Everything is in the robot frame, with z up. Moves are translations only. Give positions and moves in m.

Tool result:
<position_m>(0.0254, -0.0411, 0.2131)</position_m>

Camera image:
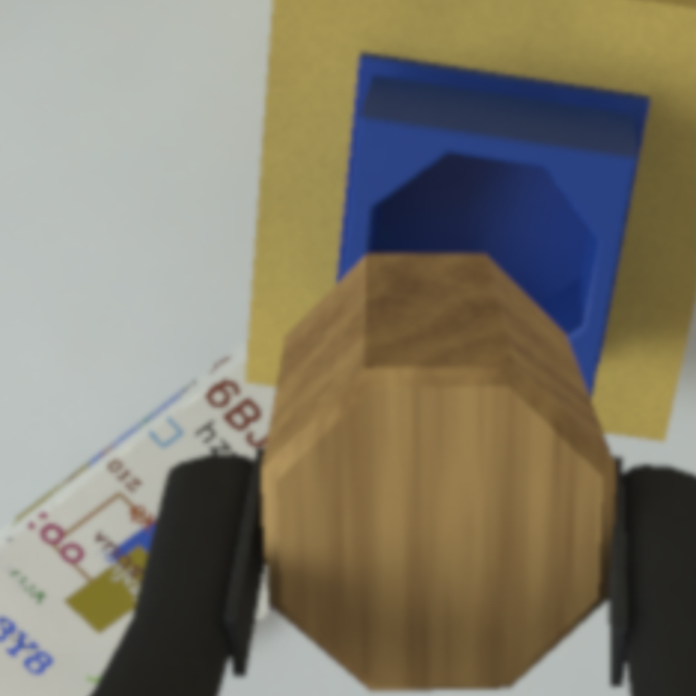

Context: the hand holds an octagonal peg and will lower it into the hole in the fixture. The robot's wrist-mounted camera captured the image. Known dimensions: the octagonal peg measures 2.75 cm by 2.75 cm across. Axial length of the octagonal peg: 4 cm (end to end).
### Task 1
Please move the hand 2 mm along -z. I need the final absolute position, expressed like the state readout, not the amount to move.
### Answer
(0.0254, -0.0411, 0.2111)
